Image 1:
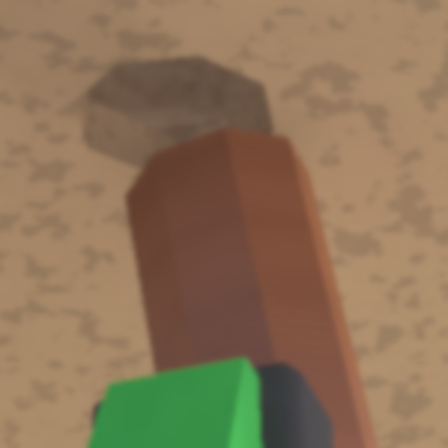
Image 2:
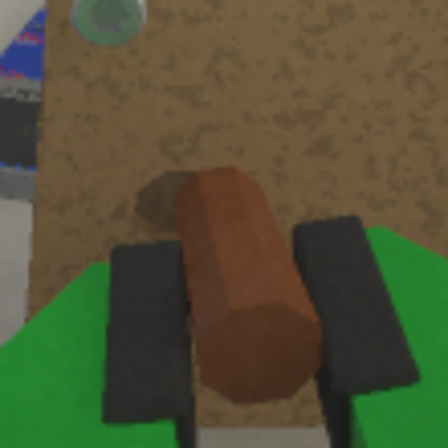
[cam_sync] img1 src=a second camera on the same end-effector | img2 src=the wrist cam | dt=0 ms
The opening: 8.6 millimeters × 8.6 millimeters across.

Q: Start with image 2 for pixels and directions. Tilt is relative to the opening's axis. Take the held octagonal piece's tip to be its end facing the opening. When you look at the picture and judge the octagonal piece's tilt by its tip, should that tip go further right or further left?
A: The tip should go further right.
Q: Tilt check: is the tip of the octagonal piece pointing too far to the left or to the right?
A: left
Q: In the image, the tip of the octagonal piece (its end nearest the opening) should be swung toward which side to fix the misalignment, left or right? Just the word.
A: right
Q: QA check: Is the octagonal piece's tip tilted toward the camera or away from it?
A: The tip is tilted 10° away from the camera.
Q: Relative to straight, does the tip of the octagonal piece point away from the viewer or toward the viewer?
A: away
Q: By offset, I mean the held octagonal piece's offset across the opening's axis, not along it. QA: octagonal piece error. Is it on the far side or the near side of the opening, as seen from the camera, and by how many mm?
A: Near side, 0.9 mm
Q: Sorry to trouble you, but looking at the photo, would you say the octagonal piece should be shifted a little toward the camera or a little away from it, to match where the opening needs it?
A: away
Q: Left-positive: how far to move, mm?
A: 3.3 mm
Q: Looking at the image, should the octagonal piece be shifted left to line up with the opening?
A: Yes
